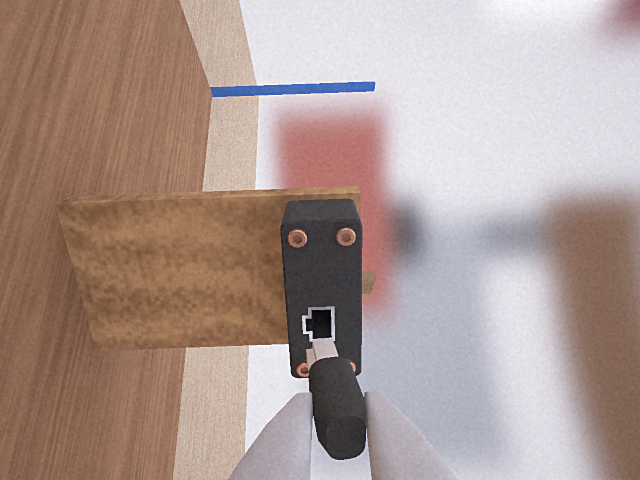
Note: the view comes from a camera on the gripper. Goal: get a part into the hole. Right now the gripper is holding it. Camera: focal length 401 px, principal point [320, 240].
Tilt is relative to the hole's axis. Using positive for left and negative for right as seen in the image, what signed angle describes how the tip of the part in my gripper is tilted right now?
8°
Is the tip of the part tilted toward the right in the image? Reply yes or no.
no
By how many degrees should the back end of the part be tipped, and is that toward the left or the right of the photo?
8°, toward the left.
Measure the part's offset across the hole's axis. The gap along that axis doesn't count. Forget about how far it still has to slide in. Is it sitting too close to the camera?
No
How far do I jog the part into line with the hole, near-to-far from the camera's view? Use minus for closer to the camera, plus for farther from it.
-4 mm
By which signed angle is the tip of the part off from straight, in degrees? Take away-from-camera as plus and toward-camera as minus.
+4°
